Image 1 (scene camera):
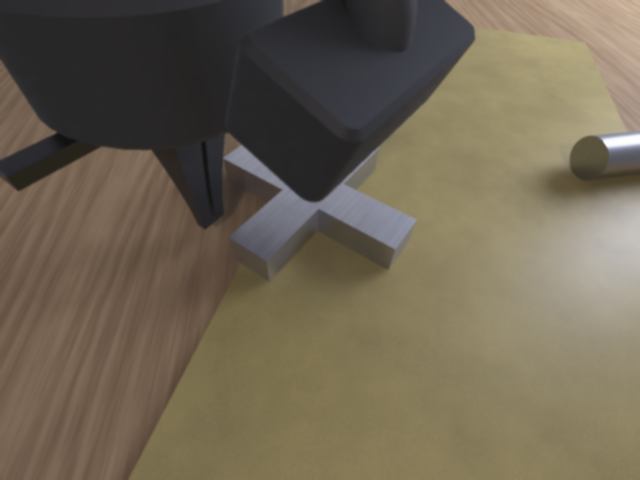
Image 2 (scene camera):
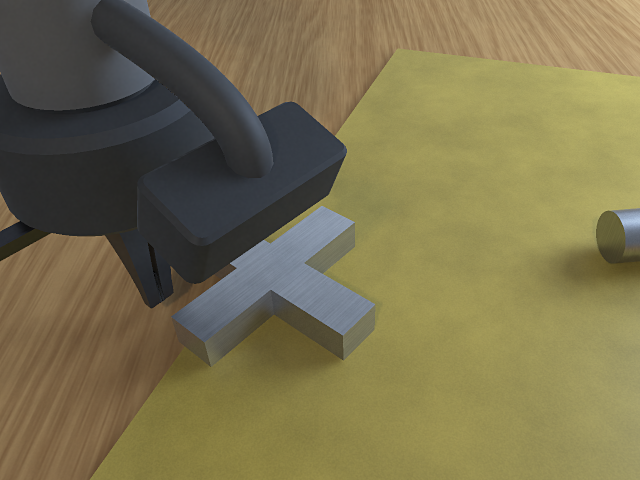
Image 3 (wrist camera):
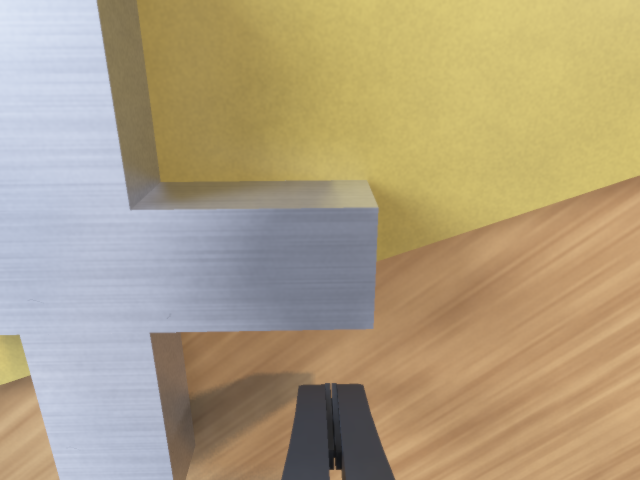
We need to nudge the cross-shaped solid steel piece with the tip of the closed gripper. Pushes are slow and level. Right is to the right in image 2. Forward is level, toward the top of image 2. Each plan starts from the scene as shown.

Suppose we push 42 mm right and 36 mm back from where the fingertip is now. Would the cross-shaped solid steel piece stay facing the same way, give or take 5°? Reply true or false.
false

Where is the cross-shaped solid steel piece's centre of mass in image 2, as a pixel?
[272, 278]

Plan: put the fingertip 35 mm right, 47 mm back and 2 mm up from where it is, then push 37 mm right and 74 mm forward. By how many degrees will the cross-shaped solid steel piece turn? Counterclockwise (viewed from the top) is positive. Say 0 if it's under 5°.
26

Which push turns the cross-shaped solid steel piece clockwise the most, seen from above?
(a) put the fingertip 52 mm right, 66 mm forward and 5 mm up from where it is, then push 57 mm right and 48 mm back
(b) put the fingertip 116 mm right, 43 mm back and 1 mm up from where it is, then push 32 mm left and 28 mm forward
(a)

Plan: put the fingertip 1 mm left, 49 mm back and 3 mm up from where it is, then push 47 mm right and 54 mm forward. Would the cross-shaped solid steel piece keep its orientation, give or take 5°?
Yes
